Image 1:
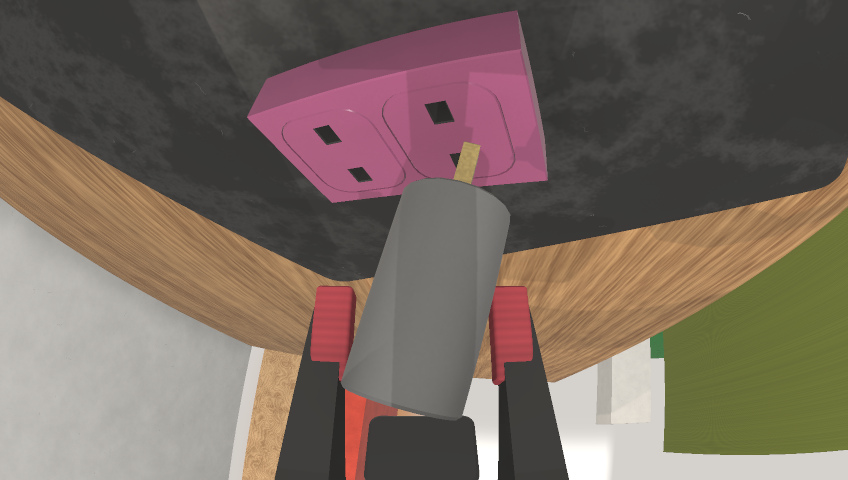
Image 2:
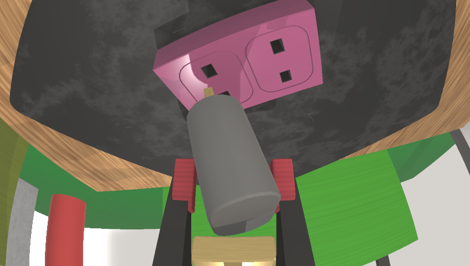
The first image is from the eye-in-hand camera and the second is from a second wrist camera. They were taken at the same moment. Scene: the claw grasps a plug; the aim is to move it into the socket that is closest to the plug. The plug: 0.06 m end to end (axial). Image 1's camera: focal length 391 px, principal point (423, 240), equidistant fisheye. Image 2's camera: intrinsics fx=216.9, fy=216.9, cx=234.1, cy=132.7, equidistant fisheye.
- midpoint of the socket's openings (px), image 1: (451, 138)
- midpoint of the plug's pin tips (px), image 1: (467, 172)
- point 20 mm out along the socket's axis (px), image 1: (446, 195)
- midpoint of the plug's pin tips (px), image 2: (210, 108)
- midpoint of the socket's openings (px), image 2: (217, 84)
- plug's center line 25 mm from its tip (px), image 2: (221, 145)
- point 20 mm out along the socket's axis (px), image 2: (220, 112)
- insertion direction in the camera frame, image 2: [-0.12, -0.82, 0.55]
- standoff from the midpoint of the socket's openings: 14 mm
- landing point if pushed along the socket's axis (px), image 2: (209, 89)
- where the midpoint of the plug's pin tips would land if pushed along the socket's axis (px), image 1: (470, 133)
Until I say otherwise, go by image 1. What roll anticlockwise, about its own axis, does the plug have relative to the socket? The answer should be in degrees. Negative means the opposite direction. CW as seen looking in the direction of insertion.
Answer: -21
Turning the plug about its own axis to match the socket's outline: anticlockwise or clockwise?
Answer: anticlockwise
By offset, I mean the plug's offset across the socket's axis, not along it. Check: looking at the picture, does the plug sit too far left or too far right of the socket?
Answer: Too far right
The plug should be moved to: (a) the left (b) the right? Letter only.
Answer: a
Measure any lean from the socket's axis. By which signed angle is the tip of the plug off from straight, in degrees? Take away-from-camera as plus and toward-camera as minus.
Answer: -5°
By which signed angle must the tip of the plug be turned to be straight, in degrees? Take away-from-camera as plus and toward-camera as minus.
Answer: +5°
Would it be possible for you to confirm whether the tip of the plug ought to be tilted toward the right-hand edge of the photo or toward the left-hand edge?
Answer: It ought to be tilted toward the left-hand edge.
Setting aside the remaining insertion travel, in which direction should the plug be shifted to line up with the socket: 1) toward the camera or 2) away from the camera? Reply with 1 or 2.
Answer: 2
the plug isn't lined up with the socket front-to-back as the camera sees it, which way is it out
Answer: forward, toward the camera
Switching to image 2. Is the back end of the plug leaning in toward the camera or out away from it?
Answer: toward
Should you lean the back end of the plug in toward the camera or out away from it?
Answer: away
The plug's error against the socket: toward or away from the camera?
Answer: Away
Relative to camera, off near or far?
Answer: Far
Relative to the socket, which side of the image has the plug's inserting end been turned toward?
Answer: Left
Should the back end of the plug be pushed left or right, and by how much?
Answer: Left, 9°
